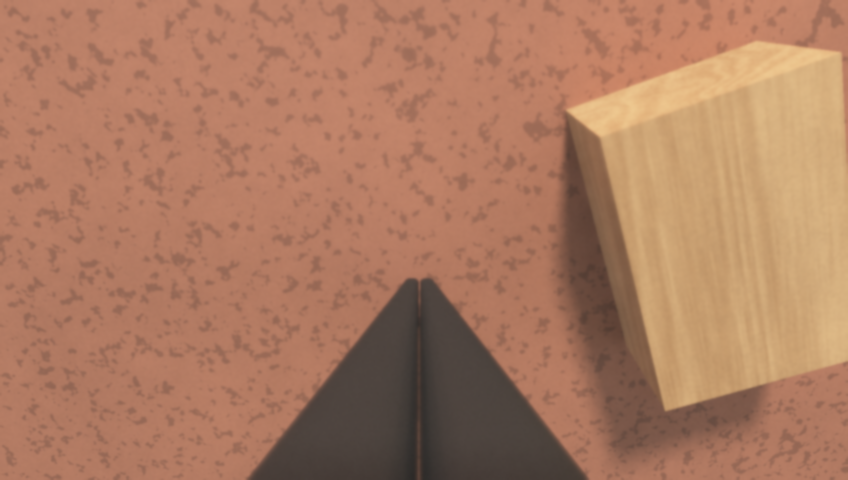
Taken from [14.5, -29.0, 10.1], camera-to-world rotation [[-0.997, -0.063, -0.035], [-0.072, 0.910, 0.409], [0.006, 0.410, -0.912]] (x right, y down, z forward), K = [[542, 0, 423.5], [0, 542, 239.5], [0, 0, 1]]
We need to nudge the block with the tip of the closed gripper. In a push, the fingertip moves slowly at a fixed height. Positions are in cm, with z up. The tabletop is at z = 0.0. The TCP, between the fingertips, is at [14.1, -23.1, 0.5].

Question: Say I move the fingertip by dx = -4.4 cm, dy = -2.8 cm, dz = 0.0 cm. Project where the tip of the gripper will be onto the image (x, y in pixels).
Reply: [660, 198]

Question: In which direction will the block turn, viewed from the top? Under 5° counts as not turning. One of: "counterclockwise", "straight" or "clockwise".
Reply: clockwise

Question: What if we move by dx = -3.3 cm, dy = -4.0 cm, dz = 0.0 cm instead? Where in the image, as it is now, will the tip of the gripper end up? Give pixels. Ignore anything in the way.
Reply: [617, 133]
